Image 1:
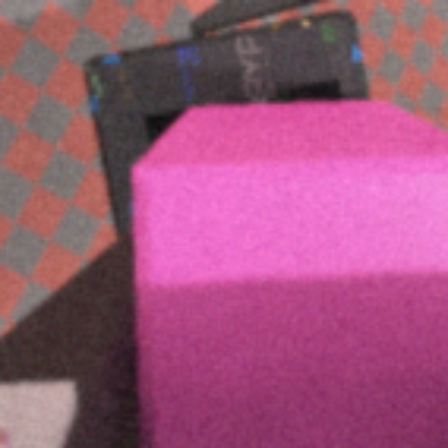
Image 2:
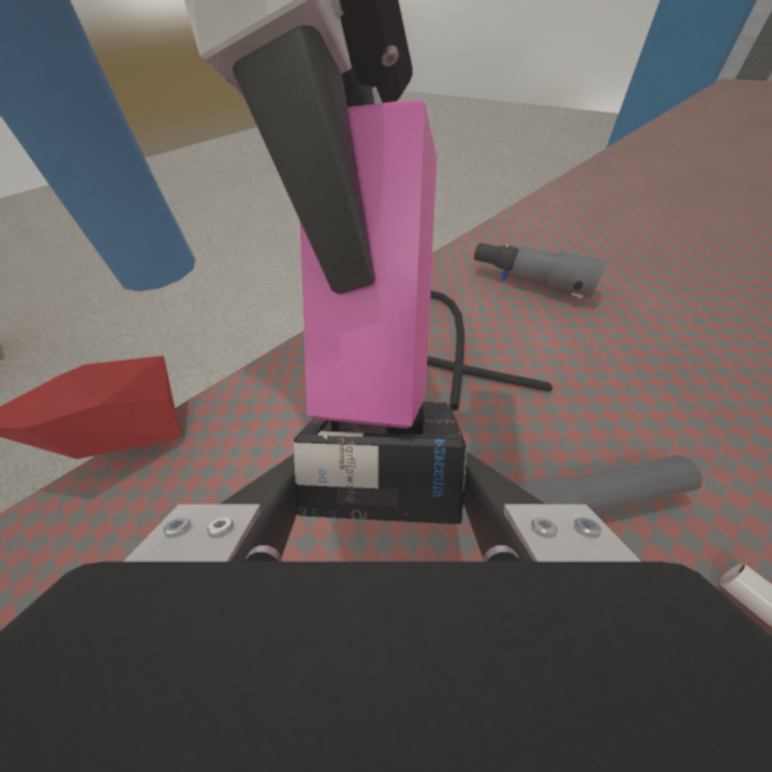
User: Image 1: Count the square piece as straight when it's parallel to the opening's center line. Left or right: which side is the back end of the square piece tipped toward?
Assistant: Right
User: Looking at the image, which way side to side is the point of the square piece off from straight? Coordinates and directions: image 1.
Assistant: Left
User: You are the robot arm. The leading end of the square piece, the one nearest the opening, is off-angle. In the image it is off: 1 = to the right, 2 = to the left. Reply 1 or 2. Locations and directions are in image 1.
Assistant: 2
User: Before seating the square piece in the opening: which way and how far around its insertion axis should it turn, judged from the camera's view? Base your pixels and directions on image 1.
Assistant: counterclockwise 9°
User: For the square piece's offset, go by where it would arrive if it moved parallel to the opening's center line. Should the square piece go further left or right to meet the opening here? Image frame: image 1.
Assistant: left
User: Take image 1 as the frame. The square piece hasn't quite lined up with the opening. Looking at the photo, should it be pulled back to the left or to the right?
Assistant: It should be pulled back to the left.
